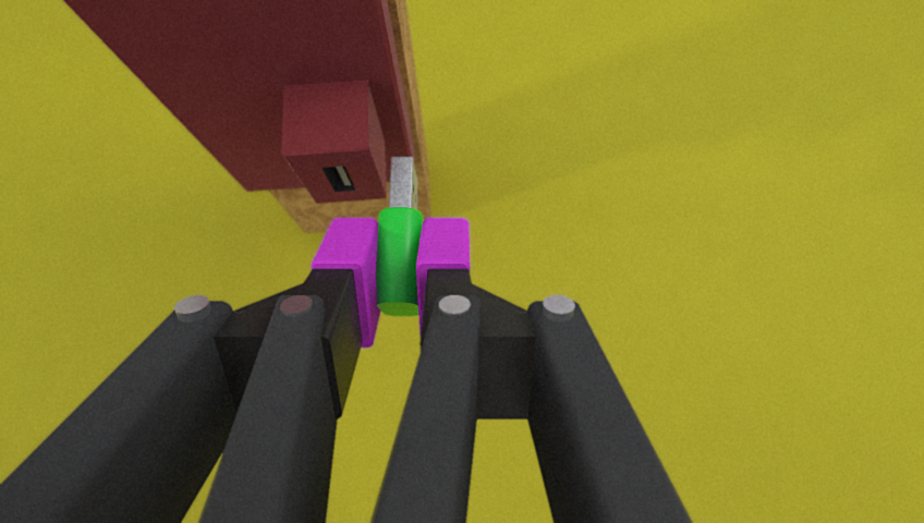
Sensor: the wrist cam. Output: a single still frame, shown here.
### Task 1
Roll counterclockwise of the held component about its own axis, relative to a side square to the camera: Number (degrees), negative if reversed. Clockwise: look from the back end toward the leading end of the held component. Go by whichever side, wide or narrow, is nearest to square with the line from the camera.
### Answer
+7

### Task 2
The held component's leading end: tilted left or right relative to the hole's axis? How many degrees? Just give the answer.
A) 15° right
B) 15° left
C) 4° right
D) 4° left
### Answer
C

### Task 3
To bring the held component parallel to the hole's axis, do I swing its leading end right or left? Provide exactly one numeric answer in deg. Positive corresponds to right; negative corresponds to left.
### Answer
-4

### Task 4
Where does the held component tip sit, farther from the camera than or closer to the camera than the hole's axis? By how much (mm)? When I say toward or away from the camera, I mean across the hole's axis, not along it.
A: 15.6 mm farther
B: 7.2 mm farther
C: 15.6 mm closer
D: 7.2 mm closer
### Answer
D

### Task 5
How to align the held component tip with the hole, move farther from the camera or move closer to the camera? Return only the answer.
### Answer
Farther

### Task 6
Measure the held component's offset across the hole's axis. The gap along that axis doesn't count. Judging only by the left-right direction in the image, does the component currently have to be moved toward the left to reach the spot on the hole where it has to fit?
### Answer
Yes

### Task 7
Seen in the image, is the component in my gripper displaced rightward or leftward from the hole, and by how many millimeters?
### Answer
Rightward, 14.4 mm
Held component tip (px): [405, 169]
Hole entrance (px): [339, 179]
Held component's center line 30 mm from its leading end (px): [400, 305]
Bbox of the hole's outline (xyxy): [321, 165, 356, 192]
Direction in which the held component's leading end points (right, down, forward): [0.00, -0.95, 0.30]
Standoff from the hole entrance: 1.2 mm
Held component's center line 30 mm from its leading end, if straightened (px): [411, 304]
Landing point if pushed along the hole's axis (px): [404, 164]
